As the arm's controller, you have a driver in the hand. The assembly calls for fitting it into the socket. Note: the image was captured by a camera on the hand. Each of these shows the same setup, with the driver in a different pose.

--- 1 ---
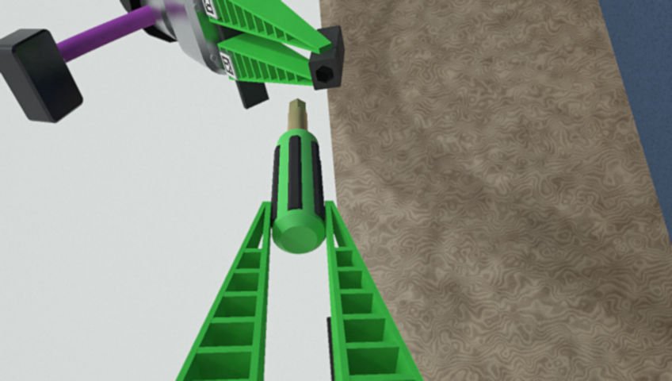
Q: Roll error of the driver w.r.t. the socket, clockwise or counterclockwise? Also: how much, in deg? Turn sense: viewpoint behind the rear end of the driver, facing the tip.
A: clockwise, 13°

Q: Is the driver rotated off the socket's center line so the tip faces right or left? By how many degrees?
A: left, 6°

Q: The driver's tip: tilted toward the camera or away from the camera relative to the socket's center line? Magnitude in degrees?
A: away, 3°

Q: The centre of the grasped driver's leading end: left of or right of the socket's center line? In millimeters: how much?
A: left, 10 mm
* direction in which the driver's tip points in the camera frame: [-0.06, -0.58, 0.81]

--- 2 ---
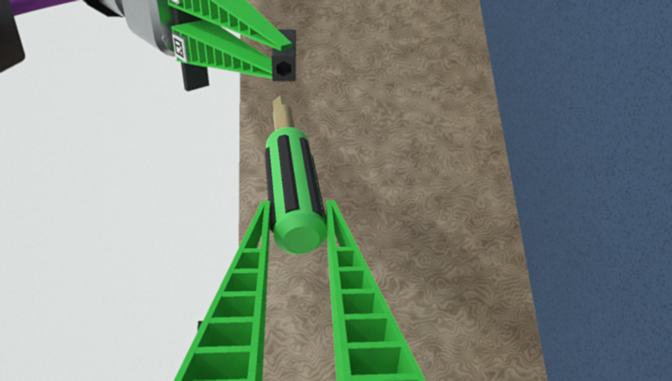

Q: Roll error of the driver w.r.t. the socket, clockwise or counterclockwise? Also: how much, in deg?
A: counterclockwise, 8°

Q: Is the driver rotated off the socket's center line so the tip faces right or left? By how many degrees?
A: left, 5°

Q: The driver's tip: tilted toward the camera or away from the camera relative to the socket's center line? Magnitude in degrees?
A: toward, 1°

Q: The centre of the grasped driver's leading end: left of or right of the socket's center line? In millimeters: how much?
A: 0 mm
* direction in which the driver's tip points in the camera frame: [-0.15, -0.59, 0.79]
